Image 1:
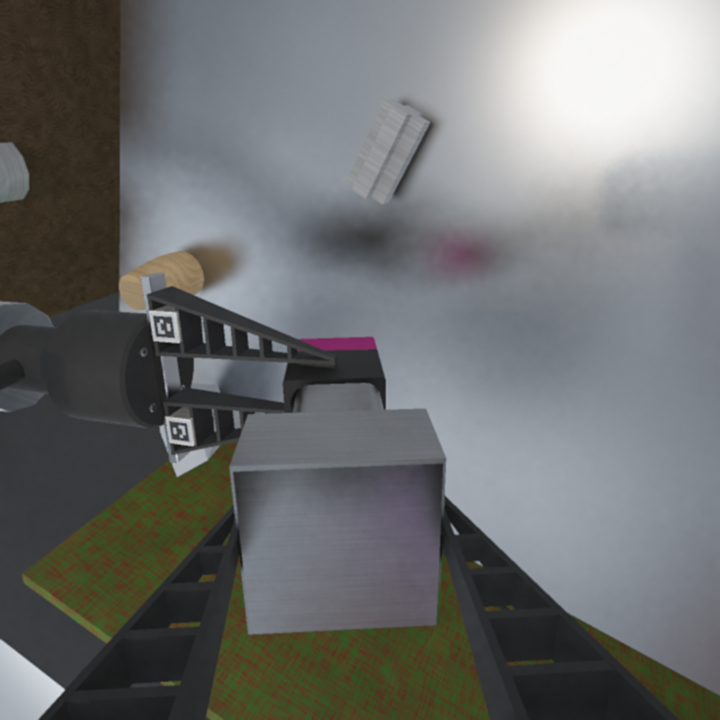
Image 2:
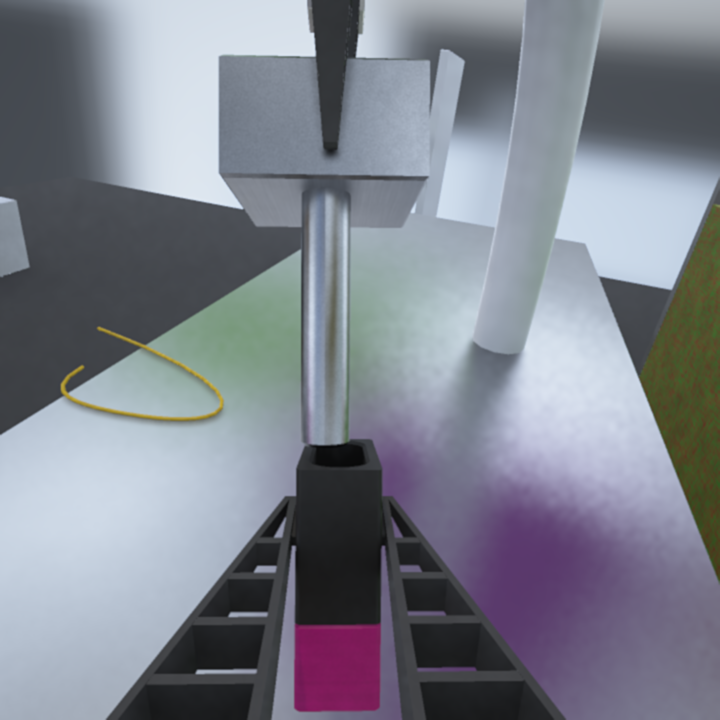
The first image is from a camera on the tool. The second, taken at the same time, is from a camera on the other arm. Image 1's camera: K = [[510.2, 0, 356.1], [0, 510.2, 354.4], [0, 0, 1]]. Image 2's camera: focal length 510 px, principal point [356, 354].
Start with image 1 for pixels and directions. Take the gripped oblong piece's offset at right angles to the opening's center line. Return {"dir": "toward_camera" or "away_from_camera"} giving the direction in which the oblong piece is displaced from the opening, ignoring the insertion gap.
{"dir": "toward_camera"}

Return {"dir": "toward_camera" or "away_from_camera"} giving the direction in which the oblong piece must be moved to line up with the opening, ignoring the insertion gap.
{"dir": "away_from_camera"}

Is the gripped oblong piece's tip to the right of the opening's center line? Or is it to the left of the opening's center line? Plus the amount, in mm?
1.5 mm right

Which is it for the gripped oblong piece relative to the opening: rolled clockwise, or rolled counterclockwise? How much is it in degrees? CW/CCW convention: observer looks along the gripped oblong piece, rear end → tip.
0°
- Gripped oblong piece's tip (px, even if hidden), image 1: [338, 397]
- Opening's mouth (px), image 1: [335, 401]
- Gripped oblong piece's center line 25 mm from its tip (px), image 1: [338, 420]
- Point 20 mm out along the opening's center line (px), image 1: [335, 419]
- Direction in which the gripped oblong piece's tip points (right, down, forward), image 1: [-0.04, -0.32, 0.95]
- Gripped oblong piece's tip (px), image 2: [326, 436]
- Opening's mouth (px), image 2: [339, 452]
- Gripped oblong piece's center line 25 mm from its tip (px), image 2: [326, 362]
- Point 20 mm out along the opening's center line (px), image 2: [340, 392]
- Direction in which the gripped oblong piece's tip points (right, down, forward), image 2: [0.00, 1.00, 0.01]
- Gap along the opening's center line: 4.9 mm
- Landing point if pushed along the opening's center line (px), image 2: [326, 451]
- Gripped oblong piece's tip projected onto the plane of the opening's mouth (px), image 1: [337, 393]
